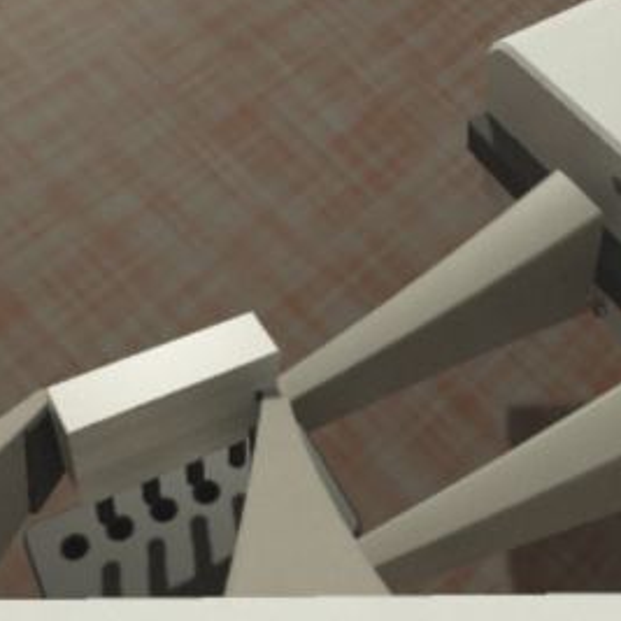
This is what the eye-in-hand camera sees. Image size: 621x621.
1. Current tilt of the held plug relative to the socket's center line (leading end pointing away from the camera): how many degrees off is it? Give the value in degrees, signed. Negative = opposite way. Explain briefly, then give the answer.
Leading end at (173, 488)
30 mm back along its center line: (166, 378)
If it were straight, that would be at (156, 381)
The difference has a component of 1.6 px farther from the camera
At about 5.43 px/mm, that's 1.6 / 5.43 = 0.3 mm
Its rear end leans asin(0.3 / 30) = 1° that way, so its leading end points closer to the camera
Final answer: -1
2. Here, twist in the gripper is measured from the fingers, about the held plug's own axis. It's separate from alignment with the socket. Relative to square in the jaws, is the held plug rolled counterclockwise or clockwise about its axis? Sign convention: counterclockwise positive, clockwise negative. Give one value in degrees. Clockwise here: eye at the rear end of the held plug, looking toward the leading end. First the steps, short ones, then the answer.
Across its leading end, its midline runs from (99, 520) to (243, 457)
Square in the fingers, that would run from (94, 486) to (252, 490)
So it's rolled about 29° counterclockwise
Final answer: 29
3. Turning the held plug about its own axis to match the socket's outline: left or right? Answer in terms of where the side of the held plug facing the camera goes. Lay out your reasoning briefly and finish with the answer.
Across its leading end, its midline runs from (99, 520) to (243, 457)
Matched to the socket, that would run from (97, 517) to (245, 460)
So it's rolled about 3° right
Final answer: Left
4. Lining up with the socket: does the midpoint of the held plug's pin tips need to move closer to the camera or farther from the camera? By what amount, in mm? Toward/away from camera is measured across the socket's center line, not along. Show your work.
Leading end at (173, 488), socket at (141, 518)
Gap along the axis ≈ 5.4 mm
Pushed straight in, it lands at (176, 504)
Its miss has a component of 6.7 px farther from the camera
Scale that way ≈ 5.09 px/mm
Offset = 6.7 / 5.09 = 1.3 mm
Final answer: Closer, 1.3 mm
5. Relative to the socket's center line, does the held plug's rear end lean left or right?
Right
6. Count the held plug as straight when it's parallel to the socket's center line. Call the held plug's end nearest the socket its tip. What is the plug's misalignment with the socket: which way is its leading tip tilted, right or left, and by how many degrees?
Left, 3 degrees
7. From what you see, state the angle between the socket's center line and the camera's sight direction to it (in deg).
30°
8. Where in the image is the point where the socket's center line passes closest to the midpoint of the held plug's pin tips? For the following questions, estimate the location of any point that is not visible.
(138, 502)
